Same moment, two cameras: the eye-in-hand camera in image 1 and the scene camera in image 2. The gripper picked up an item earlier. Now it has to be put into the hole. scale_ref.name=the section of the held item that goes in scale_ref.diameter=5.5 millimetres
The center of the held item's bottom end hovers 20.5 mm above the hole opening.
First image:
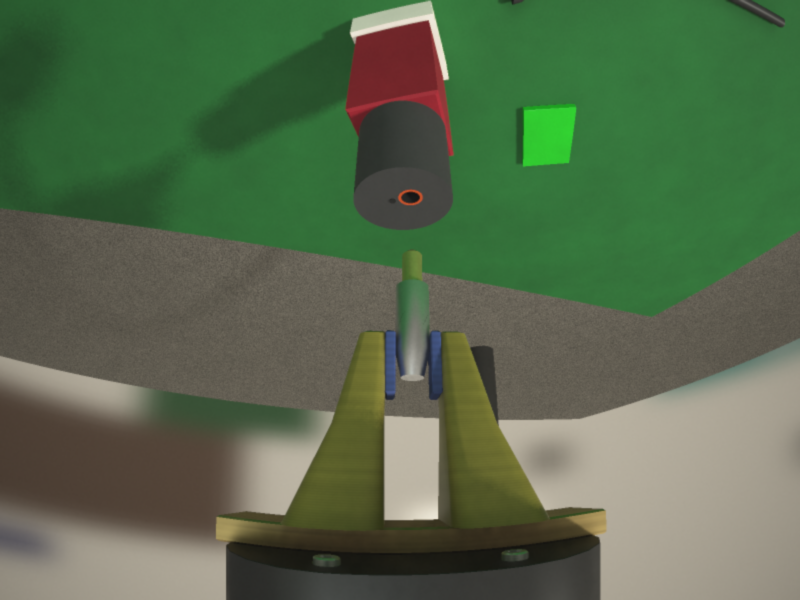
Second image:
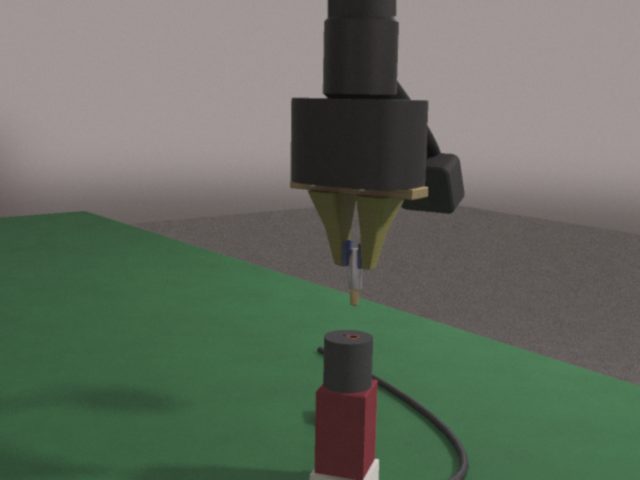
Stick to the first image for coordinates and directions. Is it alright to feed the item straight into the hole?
Yes. It's lined up and straight, so guide it straight in.
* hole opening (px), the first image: [410, 197]
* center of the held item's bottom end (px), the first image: [412, 253]
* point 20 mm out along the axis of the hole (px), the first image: [411, 252]
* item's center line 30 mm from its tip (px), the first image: [412, 354]
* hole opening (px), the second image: [353, 336]
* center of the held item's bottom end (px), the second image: [354, 305]
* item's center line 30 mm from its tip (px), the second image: [355, 258]
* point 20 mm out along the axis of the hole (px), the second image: [354, 306]
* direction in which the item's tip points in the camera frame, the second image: [-0.02, 0.99, 0.16]
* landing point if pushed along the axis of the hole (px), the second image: [353, 336]
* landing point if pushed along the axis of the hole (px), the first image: [410, 197]
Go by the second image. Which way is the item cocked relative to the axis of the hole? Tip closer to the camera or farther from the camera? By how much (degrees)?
closer, 2°
